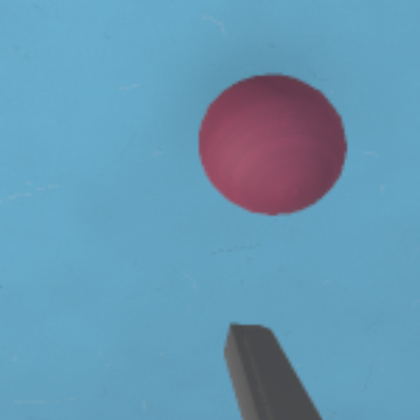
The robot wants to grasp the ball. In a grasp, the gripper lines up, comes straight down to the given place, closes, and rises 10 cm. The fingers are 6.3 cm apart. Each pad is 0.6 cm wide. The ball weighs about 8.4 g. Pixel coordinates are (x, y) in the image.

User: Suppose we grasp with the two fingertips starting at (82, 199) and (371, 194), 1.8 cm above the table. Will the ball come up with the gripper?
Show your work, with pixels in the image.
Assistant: Way in: clear.
The fingers overlap it by 0.9 cm from their tips.
They only catch its edge, so the first finger pushes it aside.
Answer: No.
